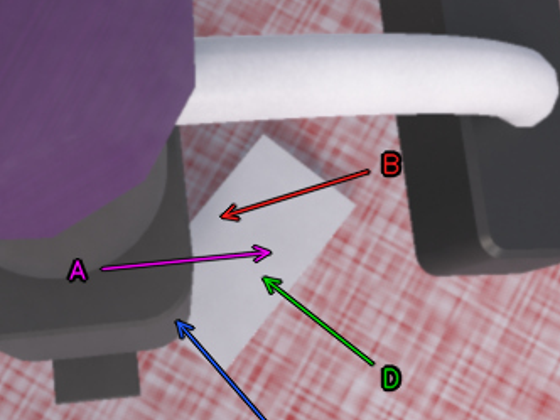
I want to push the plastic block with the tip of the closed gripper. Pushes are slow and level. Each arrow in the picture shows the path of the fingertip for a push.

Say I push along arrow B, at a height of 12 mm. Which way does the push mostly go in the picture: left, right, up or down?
left

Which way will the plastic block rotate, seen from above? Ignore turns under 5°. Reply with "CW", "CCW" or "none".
CCW
